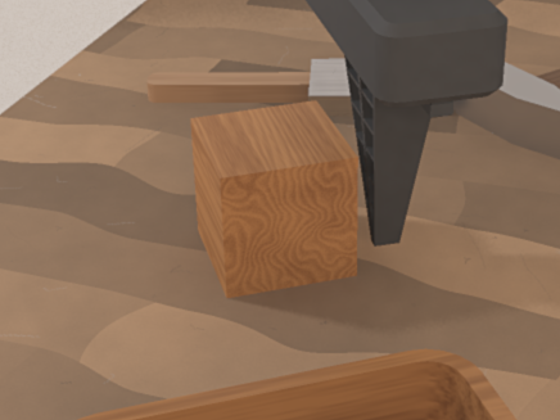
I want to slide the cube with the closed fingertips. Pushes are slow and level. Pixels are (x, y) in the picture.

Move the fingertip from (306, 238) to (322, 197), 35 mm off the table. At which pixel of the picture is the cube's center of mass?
(272, 196)

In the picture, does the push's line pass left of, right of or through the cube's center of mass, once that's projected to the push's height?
Right of it

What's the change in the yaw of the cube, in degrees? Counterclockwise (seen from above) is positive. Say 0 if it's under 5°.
22
